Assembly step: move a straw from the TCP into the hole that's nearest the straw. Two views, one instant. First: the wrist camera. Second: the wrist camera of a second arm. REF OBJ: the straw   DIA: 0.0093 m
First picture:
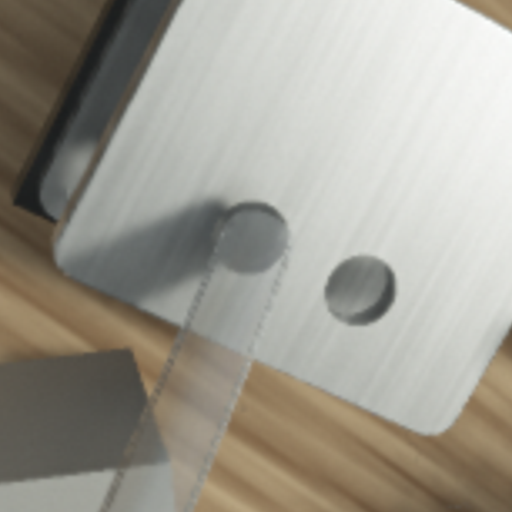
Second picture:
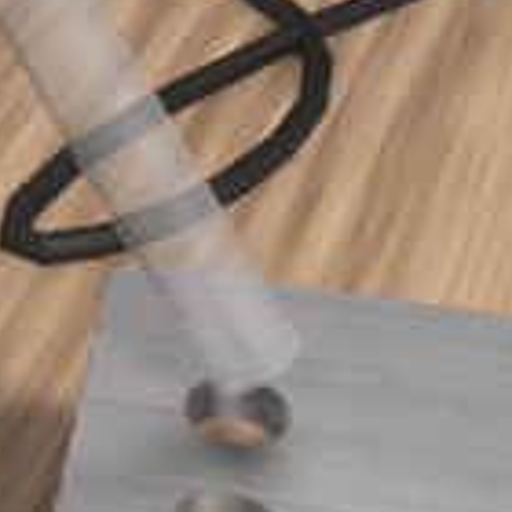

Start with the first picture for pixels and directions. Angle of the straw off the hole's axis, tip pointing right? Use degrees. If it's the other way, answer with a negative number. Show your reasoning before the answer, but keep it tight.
Tip at (259, 238)
30 mm back along its center line: (188, 411)
If it were straight, that would be at (316, 316)
The difference has a component of 110.4 px left
At about 8.83 px/mm, that's 110.4 / 8.83 = 12.5 mm
Its back end leans asin(12.5 / 30) = 25° that way, so its tip points right
Final answer: 25

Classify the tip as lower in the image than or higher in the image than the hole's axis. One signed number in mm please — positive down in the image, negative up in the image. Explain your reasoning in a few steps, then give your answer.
Tip at (259, 238), hole at (250, 238)
Gap along the axis ≈ 4.8 mm
Pushed straight in, it lands at (252, 228)
Its miss has a component of 9.8 px up in the image
Scale that way ≈ 7.34 px/mm
Offset = 9.8 / 7.34 = 1.3 mm
Final answer: -1.3

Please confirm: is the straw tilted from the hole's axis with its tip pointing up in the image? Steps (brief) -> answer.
Tip at (259, 238)
30 mm back along its center line: (188, 411)
If it were straight, that would be at (316, 316)
The difference has a component of 112.4 px down in the image
At about 8.39 px/mm, that's 112.4 / 8.39 = 13.4 mm
Its back end leans asin(13.4 / 30) = 27° that way, so its tip points up in the image
Final answer: Yes

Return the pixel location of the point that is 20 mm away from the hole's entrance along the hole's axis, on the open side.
(284, 285)

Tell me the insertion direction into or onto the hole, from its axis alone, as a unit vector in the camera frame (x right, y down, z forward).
[-0.06, -0.31, 0.95]

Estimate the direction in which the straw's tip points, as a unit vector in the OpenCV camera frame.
[0.37, -0.68, 0.63]

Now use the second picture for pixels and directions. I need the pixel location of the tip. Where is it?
(257, 368)

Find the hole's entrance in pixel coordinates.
(237, 410)

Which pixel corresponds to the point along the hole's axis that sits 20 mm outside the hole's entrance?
(262, 235)

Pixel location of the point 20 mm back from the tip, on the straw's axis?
(152, 190)

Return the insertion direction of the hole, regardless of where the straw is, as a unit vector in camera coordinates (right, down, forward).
[-0.04, 0.85, 0.53]

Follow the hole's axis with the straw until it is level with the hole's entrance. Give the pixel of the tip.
(251, 409)

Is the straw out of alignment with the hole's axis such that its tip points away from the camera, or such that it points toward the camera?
Toward

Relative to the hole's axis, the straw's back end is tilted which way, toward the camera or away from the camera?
Away
